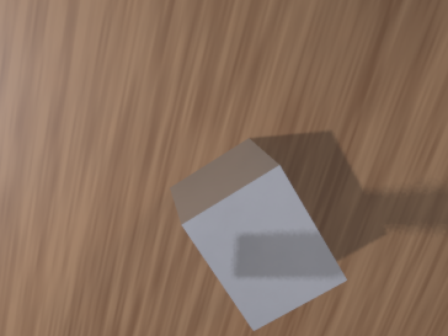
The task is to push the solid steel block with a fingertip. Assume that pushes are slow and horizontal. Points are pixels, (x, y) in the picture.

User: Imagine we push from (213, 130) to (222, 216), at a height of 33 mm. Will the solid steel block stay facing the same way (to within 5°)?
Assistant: No
